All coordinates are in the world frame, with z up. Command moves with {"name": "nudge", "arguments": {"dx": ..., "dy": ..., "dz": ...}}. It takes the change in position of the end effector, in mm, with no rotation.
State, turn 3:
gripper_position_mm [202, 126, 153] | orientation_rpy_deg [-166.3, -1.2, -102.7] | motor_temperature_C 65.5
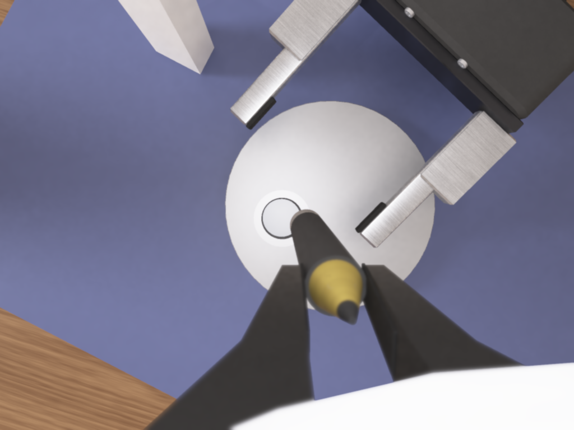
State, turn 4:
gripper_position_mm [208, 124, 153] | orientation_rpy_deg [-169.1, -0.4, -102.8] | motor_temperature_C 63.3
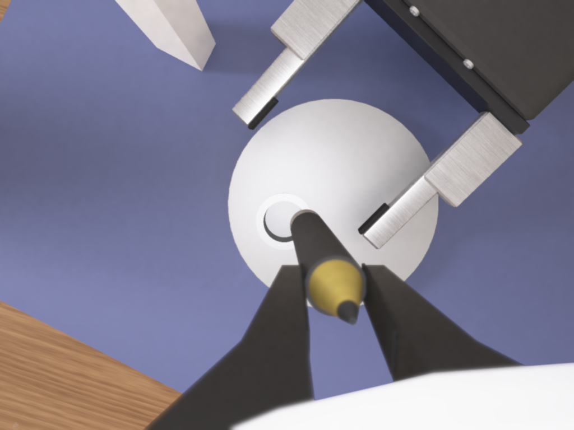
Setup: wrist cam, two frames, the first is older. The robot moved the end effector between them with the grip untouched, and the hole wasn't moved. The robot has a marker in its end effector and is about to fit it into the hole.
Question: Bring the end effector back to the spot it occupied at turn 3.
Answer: {"name": "nudge", "arguments": {"dx": -6, "dy": 2, "dz": 0}}

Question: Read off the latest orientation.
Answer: [-169.1, -0.4, -102.8]

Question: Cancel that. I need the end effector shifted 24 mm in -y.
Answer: {"name": "nudge", "arguments": {"dx": 0, "dy": -24, "dz": 0}}
